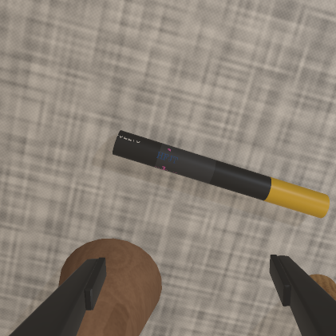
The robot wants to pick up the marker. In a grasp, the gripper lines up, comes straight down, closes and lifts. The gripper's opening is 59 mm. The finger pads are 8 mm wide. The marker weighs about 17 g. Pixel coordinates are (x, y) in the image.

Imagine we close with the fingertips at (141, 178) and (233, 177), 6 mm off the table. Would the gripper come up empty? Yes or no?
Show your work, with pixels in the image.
Way in: a finger hits the marker at (238, 183).
Answer: Yes
